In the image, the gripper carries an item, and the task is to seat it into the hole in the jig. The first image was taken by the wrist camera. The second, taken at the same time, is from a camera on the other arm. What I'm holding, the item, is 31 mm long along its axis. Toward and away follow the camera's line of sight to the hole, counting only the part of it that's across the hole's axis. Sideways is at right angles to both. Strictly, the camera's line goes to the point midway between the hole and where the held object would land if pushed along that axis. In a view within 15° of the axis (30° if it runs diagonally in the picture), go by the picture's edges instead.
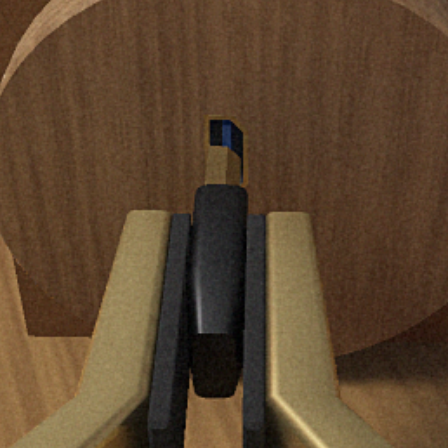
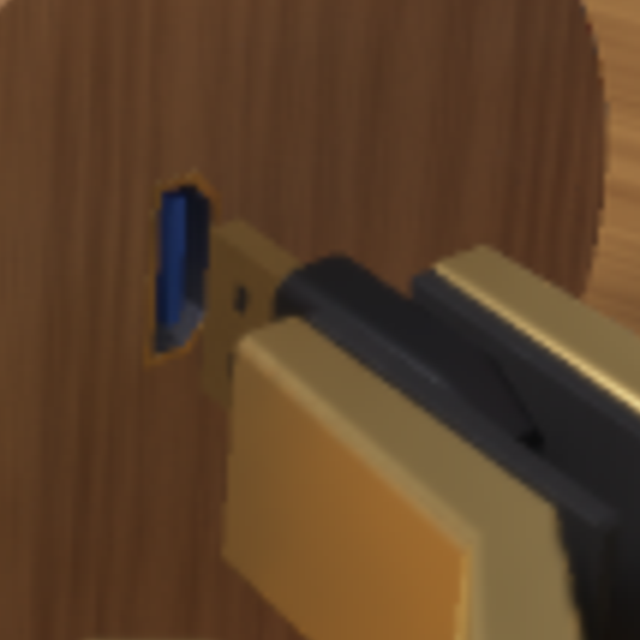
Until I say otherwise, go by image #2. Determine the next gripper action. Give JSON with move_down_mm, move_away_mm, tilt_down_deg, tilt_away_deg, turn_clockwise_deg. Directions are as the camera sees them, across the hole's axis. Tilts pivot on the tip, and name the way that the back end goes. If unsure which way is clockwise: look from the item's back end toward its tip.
{"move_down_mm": 0.0, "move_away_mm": 0.0, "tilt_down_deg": 0, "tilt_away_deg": 0, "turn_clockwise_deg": 0}
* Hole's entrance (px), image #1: [226, 157]
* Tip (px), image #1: [224, 182]
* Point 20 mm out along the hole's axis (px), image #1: [219, 257]
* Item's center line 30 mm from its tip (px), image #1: [214, 358]
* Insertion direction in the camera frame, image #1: [0.00, -0.54, 0.84]
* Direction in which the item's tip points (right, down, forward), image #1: [0.00, -0.55, 0.84]
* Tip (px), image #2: [227, 299]
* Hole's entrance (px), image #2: [182, 266]
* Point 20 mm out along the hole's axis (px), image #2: [350, 392]
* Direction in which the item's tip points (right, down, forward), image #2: [-0.58, -0.39, 0.72]
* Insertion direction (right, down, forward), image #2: [-0.57, -0.38, 0.72]
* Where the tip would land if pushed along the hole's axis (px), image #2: [182, 266]
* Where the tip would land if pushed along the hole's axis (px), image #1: [226, 157]
